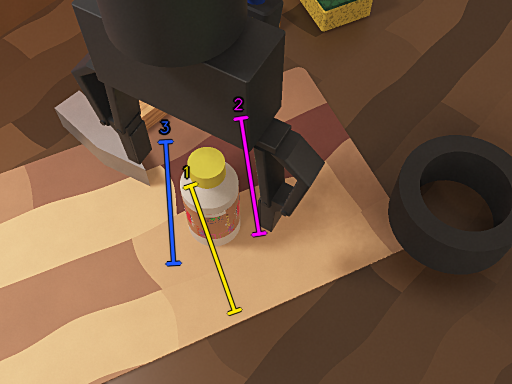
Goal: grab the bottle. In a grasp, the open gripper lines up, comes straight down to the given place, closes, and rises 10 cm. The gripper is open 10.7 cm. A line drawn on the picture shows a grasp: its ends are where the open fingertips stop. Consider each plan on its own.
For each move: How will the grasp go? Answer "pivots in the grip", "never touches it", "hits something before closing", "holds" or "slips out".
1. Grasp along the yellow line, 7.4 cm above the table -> hits something before closing
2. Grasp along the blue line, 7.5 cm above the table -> never touches it
